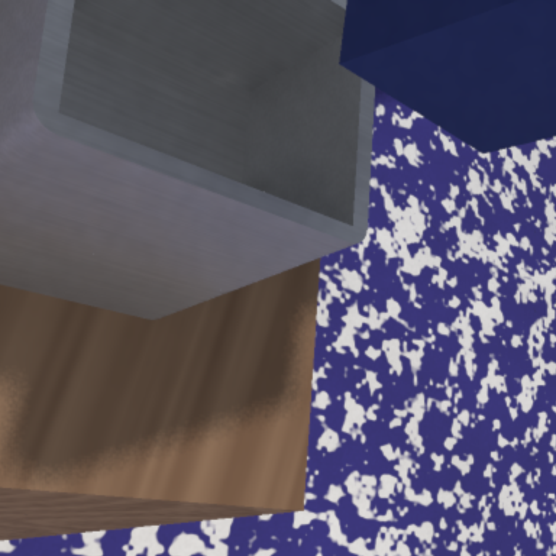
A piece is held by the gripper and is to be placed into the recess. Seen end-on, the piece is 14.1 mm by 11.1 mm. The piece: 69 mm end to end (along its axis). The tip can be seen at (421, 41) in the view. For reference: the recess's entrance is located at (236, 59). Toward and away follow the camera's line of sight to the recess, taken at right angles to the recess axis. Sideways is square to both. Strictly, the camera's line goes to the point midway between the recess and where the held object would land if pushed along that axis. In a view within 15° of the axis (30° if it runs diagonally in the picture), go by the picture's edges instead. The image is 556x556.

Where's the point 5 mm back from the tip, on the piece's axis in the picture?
(475, 22)
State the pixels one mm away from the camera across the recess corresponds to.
11.4
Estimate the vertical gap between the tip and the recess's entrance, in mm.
8 mm
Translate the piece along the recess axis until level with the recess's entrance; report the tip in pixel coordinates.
(352, 79)
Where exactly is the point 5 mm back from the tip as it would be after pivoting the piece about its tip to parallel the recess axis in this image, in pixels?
(471, 13)
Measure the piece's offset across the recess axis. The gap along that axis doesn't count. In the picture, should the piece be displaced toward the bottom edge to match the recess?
No
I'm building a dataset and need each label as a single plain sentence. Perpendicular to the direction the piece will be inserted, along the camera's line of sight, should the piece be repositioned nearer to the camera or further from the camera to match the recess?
It should be repositioned nearer to the camera.
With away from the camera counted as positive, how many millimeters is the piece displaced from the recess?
8 mm
